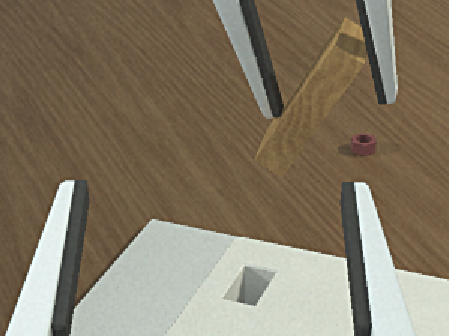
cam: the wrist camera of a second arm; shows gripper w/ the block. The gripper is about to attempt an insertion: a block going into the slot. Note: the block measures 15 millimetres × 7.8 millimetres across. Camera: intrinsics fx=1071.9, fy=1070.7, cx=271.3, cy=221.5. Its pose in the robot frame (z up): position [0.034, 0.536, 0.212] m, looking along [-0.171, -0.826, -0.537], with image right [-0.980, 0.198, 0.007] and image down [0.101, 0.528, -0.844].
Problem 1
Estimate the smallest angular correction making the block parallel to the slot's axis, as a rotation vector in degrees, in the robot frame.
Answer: [15, 26, 0]

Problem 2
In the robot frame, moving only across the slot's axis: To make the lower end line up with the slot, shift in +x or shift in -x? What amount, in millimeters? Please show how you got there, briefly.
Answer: Move right ≈ -6.2 mm, along [-0.98, 0.19, 0.00]
Move away from the camera ≈ 2.1 mm, along [-0.19, -0.98, 0.00]
x: -6.2 × -0.98 + 2.1 × -0.19 = 5.7 mm
Final answer: +x, 5.7 mm

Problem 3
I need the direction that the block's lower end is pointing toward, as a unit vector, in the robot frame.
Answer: [0.44, -0.24, -0.87]

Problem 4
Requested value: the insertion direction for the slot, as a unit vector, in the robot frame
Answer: [0.00, 0.00, -1.00]

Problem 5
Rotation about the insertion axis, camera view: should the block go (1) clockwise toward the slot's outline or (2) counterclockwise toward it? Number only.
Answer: 1

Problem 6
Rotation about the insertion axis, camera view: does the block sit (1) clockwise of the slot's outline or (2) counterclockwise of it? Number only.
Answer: 2

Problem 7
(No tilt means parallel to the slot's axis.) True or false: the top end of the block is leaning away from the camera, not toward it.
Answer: False

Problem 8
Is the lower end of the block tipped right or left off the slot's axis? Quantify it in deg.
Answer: Left, 28°

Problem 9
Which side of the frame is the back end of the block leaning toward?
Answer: Right

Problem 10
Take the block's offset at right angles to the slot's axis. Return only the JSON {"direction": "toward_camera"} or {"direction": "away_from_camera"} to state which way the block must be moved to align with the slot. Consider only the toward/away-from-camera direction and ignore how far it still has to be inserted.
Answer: {"direction": "away_from_camera"}

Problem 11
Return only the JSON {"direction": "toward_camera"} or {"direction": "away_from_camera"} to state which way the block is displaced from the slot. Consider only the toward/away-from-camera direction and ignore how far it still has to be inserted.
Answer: {"direction": "toward_camera"}
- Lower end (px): (274, 152)
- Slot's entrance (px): (249, 283)
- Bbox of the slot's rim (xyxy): [221, 263, 276, 304]
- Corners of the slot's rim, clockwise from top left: (244, 263), (276, 270), (254, 304), (221, 297)
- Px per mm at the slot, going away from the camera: 2.2
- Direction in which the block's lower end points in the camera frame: [-0.48, 0.65, 0.59]
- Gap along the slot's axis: 41.0 mm
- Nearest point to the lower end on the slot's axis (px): (248, 148)
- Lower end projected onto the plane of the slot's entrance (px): (272, 288)
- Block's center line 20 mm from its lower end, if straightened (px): (274, 78)
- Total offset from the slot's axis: 6.5 mm
